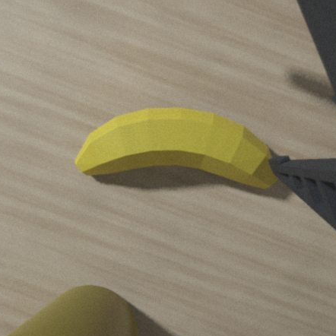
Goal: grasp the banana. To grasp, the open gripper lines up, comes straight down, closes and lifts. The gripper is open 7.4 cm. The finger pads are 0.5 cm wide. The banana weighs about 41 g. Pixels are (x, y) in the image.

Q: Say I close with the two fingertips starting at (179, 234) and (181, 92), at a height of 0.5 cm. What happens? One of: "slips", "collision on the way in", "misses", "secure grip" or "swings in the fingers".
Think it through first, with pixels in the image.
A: Way in: clear.
The fingers overlap it by 2.0 cm from their tips.
Width at the pads: 2.9 cm
Once gripped, the pads press on it about 5° from head-on.
Weight: about 41 g
Center of mass: (178, 145), 0.4 cm horizontally from the middle of where it's gripped
The pads can hold that.
Answer: secure grip
